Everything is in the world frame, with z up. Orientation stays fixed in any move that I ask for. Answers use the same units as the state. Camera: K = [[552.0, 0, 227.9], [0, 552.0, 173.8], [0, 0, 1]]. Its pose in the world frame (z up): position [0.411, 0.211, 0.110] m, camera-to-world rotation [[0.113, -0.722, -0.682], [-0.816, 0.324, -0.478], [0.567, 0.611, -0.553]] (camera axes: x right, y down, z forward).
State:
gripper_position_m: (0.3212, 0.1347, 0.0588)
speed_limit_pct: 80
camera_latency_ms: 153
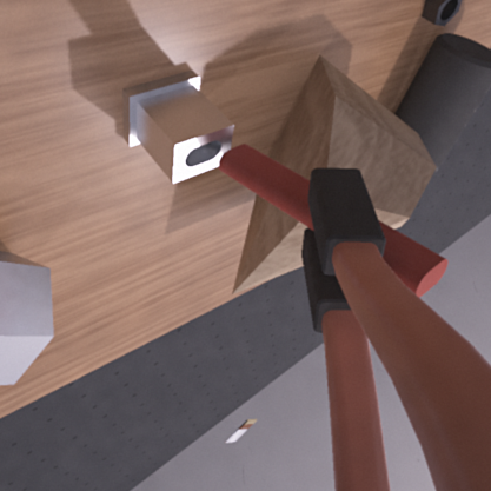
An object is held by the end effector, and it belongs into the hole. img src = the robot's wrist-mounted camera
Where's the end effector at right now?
(0.3212, 0.1347, 0.0588)
